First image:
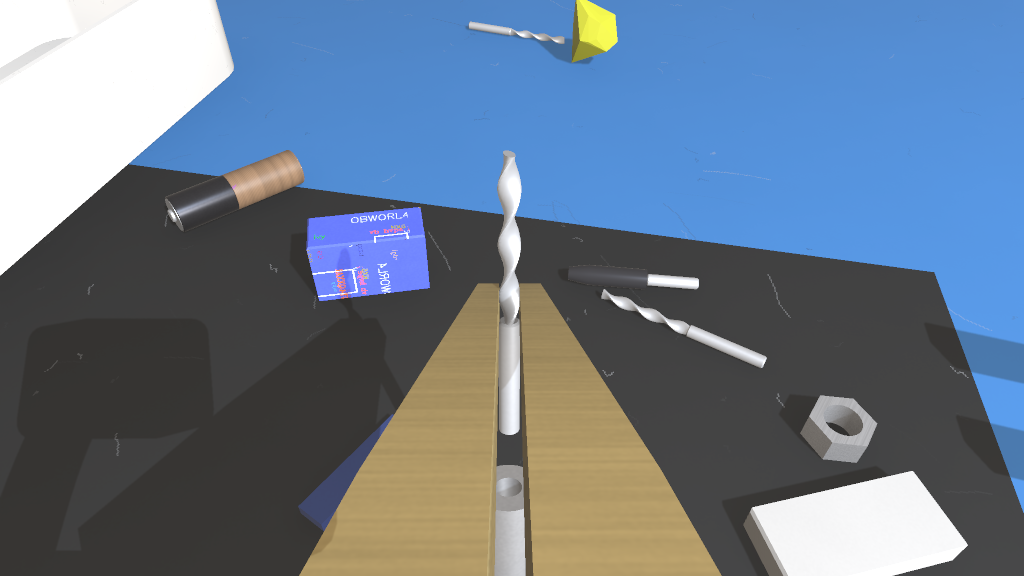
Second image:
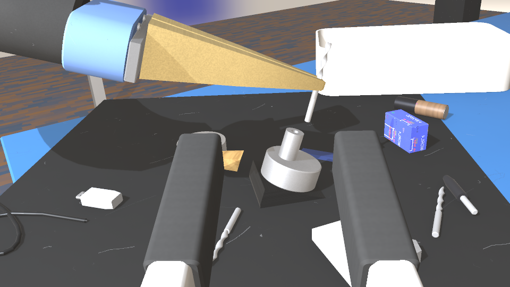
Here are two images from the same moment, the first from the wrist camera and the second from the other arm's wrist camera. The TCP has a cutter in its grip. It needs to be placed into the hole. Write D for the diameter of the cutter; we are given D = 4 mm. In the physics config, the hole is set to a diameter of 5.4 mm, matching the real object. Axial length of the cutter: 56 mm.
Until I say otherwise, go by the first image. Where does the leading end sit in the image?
[509, 429]
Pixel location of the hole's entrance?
[508, 487]
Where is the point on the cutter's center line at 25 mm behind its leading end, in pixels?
[509, 321]
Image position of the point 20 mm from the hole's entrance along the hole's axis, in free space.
[508, 402]
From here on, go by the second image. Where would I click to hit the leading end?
[307, 121]
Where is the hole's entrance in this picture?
[295, 131]
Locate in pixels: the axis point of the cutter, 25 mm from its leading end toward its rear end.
[316, 87]
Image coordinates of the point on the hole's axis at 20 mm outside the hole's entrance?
[303, 105]
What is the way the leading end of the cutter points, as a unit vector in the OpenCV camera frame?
[-0.21, 0.91, 0.36]
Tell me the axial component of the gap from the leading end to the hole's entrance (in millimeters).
9.1 mm
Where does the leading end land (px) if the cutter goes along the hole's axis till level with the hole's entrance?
[303, 133]
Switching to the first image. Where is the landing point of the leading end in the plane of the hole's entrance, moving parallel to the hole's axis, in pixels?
[509, 466]
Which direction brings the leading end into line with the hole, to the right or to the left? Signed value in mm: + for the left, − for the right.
0.2
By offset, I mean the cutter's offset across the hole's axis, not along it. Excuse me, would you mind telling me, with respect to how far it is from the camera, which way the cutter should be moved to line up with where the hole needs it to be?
Nearer the camera
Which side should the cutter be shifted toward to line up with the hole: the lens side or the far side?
the lens side
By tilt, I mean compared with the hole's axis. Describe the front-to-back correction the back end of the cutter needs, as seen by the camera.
Leaning away from the camera
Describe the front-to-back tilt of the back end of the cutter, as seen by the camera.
Leaning toward the camera
